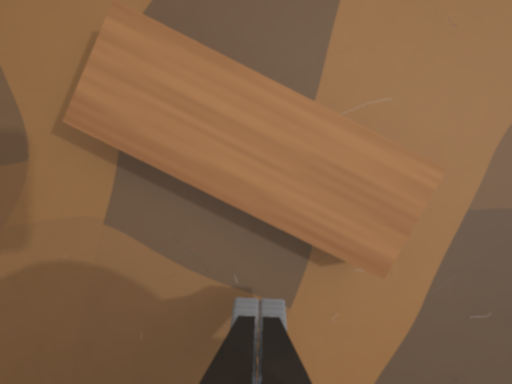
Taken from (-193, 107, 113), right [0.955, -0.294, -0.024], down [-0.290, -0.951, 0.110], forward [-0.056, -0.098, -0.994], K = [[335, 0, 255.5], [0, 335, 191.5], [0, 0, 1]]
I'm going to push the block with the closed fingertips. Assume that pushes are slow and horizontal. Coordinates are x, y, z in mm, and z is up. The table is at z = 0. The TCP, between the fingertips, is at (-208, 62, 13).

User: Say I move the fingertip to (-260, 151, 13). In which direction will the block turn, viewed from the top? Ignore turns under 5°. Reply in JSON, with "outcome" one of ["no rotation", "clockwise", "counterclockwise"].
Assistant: {"outcome": "no rotation"}

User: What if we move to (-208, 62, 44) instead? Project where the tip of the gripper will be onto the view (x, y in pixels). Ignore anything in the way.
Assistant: (257, 372)

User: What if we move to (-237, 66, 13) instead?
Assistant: (168, 318)

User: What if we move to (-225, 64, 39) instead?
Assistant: (186, 366)
